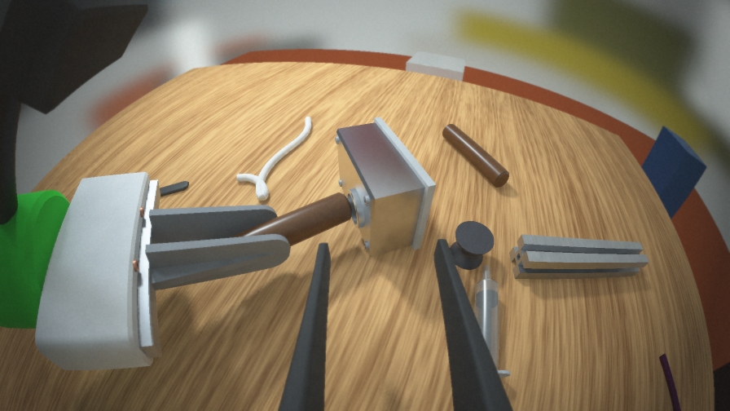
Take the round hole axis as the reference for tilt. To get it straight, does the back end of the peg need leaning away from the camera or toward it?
Away from the camera
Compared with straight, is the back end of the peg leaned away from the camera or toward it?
Toward the camera
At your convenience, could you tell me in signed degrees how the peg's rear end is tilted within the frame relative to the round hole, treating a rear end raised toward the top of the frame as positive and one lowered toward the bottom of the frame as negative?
-9°
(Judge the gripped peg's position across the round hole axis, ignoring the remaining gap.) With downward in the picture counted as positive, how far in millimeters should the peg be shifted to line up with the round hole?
+3.0 mm
